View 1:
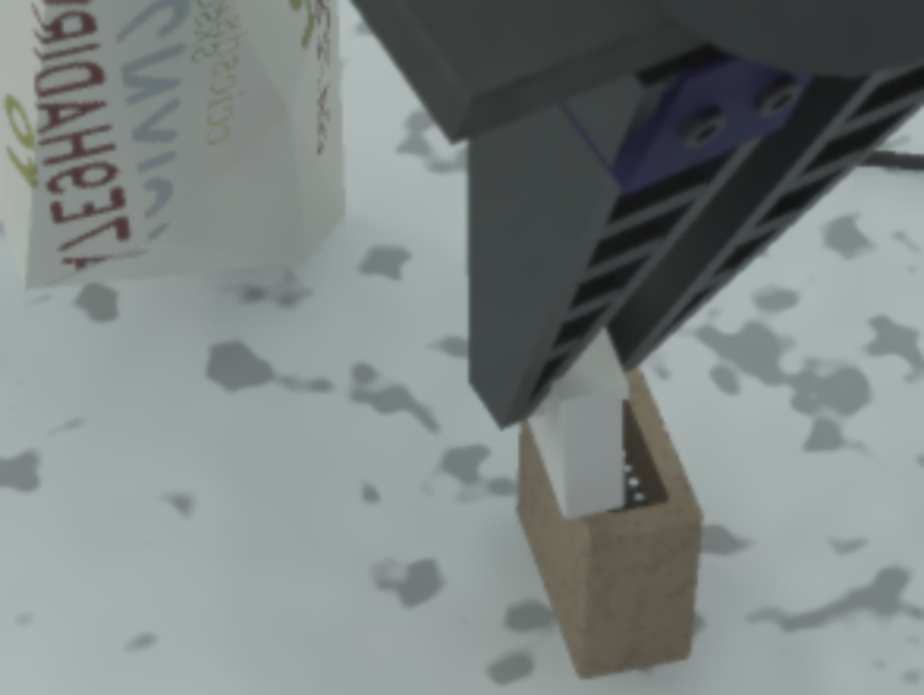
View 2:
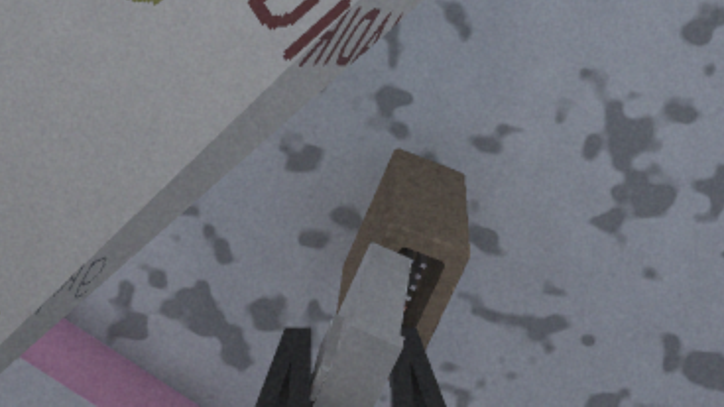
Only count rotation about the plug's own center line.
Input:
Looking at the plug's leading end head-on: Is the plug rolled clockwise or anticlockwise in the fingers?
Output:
Anticlockwise

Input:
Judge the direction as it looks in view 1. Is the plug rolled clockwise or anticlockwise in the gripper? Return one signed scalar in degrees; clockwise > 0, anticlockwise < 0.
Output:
+21

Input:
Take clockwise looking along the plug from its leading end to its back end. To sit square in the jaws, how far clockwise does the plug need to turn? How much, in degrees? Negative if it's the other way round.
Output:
+21

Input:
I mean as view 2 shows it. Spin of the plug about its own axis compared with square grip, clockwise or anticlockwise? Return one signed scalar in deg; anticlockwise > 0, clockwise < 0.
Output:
-21
